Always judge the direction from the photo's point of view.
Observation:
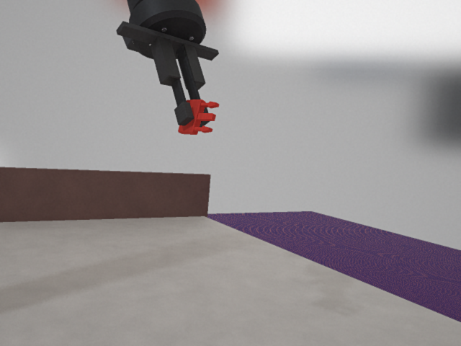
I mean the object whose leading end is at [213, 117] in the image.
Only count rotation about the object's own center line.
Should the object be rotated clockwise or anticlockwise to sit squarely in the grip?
anticlockwise

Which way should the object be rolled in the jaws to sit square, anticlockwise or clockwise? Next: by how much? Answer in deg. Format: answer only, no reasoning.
14° anticlockwise

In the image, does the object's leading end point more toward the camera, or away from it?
toward
